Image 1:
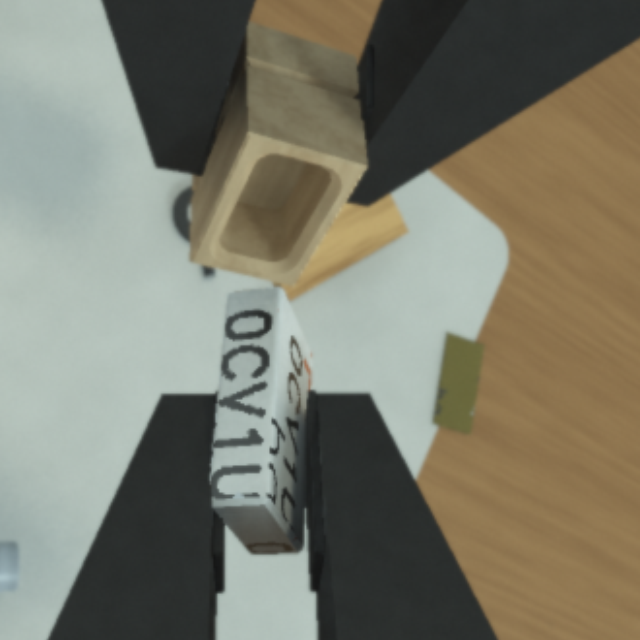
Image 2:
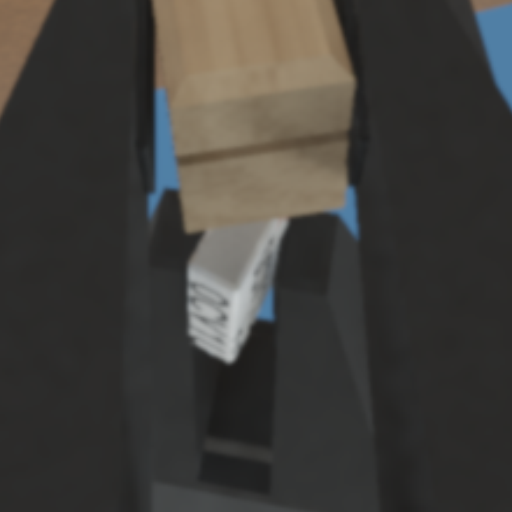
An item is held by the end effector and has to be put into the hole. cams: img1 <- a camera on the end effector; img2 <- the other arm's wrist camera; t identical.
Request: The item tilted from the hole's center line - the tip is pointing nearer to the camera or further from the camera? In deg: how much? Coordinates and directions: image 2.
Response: 5 deg nearer

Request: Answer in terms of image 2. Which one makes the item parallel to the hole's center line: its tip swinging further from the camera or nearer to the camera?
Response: further

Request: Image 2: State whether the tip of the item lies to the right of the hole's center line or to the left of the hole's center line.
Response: left

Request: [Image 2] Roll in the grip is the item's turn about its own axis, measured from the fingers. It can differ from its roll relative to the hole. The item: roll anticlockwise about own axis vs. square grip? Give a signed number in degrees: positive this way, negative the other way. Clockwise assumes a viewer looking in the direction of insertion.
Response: 17

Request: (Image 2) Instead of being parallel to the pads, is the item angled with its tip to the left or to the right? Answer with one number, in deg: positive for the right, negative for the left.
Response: 4

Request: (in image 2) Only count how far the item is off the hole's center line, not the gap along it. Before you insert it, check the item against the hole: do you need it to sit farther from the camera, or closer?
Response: Farther

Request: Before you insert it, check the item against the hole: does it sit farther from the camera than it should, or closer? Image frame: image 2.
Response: Closer

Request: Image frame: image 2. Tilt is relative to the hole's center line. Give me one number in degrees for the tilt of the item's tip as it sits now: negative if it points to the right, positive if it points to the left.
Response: -3°

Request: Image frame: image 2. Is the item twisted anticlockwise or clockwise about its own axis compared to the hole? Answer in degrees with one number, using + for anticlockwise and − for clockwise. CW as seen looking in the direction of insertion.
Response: 36

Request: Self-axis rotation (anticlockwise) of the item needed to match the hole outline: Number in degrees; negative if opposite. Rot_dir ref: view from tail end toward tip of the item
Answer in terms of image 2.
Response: -36
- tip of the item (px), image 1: (271, 323)
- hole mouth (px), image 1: (273, 218)
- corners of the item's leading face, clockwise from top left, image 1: (232, 291), (278, 285), (308, 352), (265, 356)
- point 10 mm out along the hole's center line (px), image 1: (274, 275)
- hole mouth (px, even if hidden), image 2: (245, 120)
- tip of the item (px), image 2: (241, 223)
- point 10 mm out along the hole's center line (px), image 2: (247, 169)
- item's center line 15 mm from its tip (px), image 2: (238, 271)
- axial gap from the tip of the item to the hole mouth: 19.2 mm
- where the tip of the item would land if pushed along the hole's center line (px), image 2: (236, 135)
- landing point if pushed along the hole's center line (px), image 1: (269, 208)
